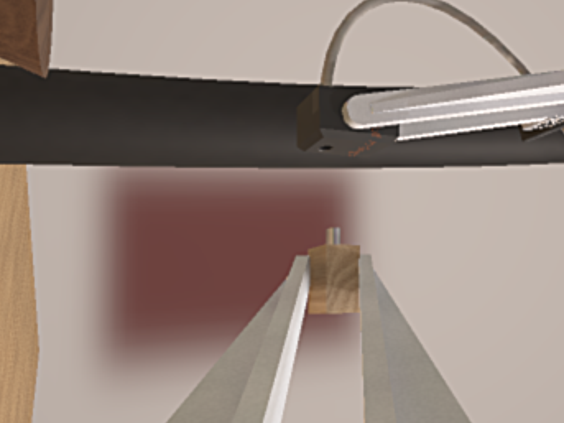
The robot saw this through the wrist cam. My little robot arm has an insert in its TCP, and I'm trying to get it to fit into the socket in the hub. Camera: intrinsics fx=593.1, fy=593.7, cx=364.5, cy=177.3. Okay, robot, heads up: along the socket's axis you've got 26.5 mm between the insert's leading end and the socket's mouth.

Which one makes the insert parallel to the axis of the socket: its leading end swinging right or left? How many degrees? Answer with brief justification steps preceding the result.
Leading end at [333, 229]
20 mm back along its center line: [334, 293]
If it were straight, that would be at [334, 293]
The difference has a component of 0.0 px left
At about 3.25 px/mm, that's 0.0 / 3.25 = 0.0 mm
Its back end leans asin(0.0 / 20) = 0° that way
Answer: 0 degrees
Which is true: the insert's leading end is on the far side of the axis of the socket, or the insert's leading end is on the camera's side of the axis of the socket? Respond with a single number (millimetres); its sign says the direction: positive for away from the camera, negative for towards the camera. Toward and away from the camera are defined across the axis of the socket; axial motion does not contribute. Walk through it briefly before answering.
Leading end at [333, 229], socket at [325, 148]
Gap along the axis ≈ 26.5 mm
Pushed straight in, it lands at [332, 147]
Its miss has a component of 0.6 px towards the camera
Scale that way ≈ 0.81 px/mm
Offset = 0.6 / 0.81 = 0.7 mm
Answer: -0.7
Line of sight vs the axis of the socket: 75 degrees
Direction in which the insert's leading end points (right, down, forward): [-0.02, -0.98, 0.21]
